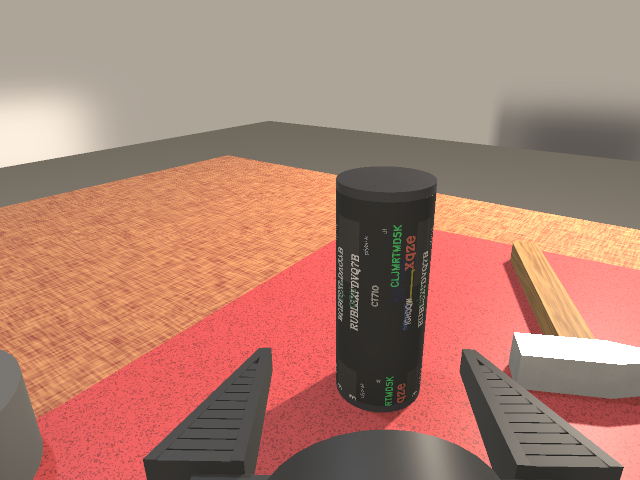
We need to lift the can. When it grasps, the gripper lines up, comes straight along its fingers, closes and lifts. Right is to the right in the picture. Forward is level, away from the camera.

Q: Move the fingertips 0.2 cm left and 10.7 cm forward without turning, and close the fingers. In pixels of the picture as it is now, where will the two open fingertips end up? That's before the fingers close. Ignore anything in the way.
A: [287, 238] and [403, 238]

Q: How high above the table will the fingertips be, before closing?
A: 10.2 cm

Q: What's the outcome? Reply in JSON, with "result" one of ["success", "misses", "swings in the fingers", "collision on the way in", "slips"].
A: {"result": "collision on the way in"}

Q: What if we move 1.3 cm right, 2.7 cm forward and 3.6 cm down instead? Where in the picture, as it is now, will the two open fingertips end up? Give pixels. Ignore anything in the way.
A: [312, 390] and [464, 391]

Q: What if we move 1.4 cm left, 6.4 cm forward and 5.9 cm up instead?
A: [246, 147] and [399, 146]

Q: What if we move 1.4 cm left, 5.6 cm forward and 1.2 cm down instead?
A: [253, 305] and [391, 306]

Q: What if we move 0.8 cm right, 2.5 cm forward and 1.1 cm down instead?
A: [298, 341] and [459, 343]

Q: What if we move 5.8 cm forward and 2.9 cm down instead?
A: [286, 334] and [420, 334]

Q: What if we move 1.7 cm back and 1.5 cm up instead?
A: [263, 351] and [482, 353]

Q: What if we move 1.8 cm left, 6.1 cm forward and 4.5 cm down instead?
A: [251, 359] and [379, 360]

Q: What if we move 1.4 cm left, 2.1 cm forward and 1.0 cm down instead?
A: [241, 347] and [405, 348]
